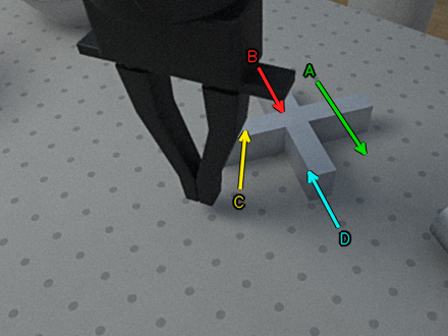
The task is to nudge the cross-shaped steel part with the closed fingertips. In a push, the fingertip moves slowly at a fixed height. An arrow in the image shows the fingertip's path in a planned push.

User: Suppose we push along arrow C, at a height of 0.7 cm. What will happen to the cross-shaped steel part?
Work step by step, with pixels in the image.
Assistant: The push goes from [240, 188] to [245, 132].
In the image, it goes mostly up.
The center of mass is at [291, 129]. Projected to the push's height, it's at [291, 135].
The push's line passes left of the center of mass.
Pushing up, left of the center of mass, turns it clockwise.
Answer: It slides, and turns clockwise by about 30° (seen from above).
